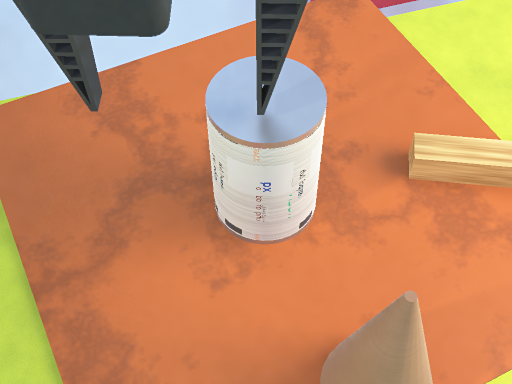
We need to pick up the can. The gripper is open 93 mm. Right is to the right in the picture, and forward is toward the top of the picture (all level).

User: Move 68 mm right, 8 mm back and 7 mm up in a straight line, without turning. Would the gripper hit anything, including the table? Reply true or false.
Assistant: false
